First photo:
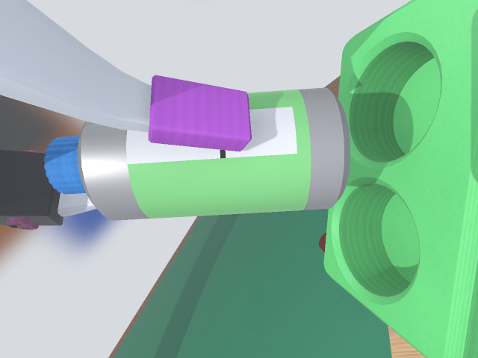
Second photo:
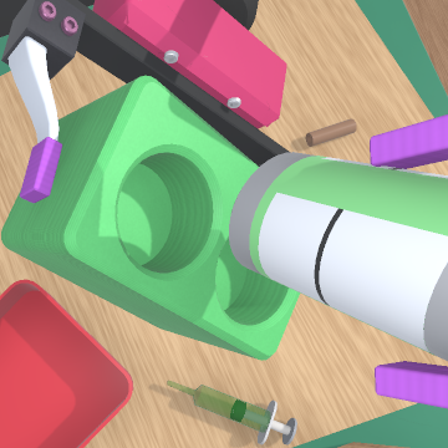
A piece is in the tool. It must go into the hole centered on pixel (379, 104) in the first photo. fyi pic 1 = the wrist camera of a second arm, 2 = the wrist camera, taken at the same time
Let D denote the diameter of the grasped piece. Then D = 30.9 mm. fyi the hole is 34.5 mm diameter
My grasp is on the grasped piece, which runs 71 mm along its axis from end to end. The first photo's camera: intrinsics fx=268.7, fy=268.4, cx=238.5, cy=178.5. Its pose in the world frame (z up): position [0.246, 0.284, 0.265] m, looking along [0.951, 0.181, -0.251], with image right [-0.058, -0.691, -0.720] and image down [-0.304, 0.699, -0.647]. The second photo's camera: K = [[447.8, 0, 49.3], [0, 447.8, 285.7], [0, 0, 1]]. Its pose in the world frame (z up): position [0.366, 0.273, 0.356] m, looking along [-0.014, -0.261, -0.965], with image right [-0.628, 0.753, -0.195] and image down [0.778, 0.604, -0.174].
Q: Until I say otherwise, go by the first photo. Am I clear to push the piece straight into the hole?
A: Not yet. Swing the piece's tail end 8° up in the image and 14° closer to the camera, pivoting on its leading end. Shift the piece 13 mm up in the image and 9 mm farther from the camera. Then push it straight in.
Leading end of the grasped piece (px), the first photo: (330, 149)
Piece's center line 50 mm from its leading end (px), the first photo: (142, 161)
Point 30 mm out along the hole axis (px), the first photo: (286, 94)
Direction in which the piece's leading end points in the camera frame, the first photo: [1.00, -0.06, -0.03]
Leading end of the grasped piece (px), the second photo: (270, 212)
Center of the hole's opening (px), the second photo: (172, 213)
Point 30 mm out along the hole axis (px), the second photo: (259, 209)
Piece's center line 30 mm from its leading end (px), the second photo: (387, 248)
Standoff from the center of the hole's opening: 20 mm
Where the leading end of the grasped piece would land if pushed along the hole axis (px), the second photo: (214, 214)
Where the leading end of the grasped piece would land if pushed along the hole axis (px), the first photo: (393, 152)
